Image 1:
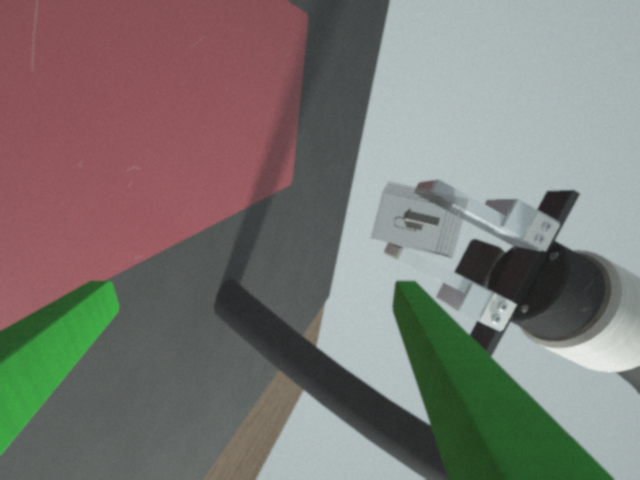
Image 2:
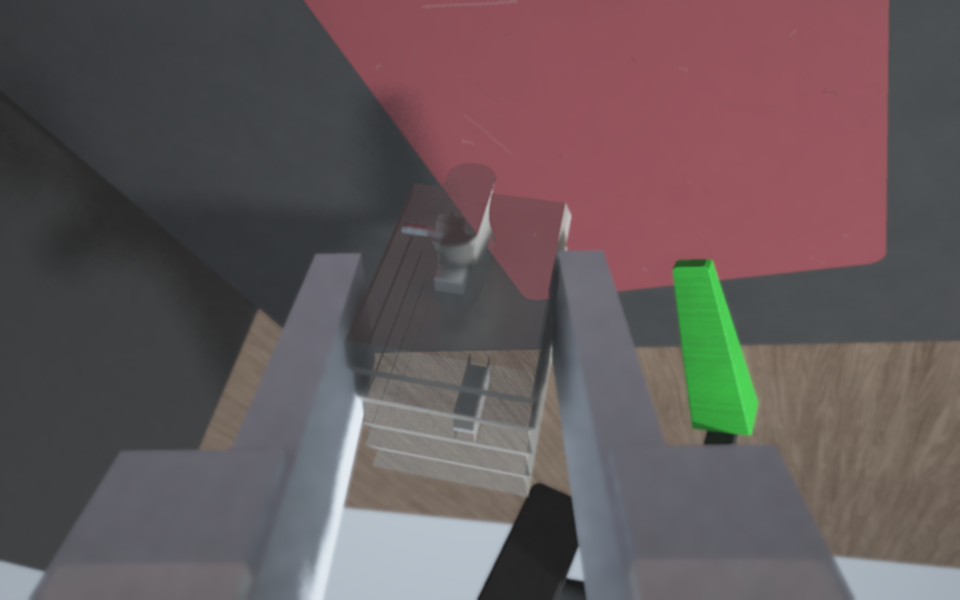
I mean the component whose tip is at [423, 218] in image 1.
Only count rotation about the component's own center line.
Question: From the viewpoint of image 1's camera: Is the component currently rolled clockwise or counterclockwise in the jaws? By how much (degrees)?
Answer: 12.4° counterclockwise

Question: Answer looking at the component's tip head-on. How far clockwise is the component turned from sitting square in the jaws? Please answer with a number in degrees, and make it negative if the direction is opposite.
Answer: -12.4
